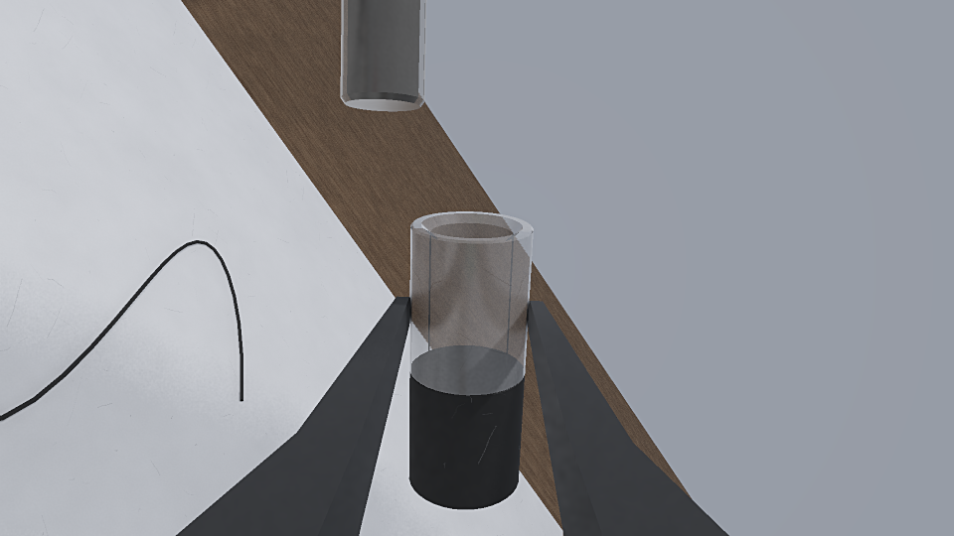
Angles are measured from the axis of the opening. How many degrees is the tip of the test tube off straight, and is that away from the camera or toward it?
14°, toward the camera

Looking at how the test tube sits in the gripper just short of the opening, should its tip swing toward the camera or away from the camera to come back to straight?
Its tip should swing 14° away from the camera.

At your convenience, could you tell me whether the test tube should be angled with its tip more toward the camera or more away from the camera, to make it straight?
Away

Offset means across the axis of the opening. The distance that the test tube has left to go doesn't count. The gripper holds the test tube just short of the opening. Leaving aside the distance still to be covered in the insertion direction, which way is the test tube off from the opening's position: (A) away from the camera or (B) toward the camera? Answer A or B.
B

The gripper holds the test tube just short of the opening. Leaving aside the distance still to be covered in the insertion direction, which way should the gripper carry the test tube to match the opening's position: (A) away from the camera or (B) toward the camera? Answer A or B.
A

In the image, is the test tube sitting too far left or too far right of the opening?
Left

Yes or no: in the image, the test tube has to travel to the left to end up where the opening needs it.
No
